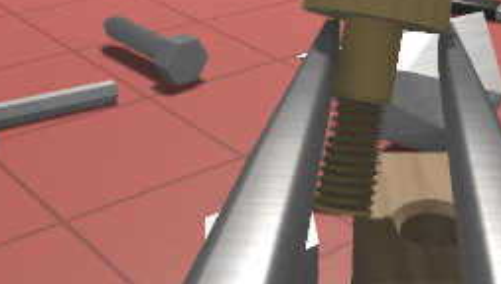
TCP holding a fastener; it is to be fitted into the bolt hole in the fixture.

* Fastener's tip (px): x=342, y=210
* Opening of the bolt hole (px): x=433, y=221
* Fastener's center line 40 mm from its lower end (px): x=377, y=4
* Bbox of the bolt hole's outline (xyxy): [400, 204, 467, 240]
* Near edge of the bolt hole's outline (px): x=434, y=240
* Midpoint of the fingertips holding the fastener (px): x=389, y=40
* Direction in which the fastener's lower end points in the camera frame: [-0.16, 0.98, -0.14]
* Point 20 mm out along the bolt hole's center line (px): x=439, y=127
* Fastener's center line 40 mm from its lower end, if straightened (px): x=348, y=11
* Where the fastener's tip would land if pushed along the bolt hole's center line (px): x=341, y=225
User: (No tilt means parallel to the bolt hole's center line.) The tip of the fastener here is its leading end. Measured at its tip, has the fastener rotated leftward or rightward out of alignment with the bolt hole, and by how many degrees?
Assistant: Leftward, 7°
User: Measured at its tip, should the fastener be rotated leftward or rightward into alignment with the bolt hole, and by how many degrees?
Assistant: Rightward, 7°
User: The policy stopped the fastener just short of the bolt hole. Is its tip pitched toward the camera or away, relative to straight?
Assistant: Its tip is pitched toward the camera.
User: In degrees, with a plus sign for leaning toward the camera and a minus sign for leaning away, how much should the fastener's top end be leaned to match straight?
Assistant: +23°
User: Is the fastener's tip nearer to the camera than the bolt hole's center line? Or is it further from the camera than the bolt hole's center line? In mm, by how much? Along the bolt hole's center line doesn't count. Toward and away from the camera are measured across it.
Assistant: Nearer, 2.7 mm
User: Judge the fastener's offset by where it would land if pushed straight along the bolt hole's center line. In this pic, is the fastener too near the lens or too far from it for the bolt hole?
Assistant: Too near
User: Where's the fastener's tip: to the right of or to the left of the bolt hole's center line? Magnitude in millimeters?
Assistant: Left, 17.7 mm
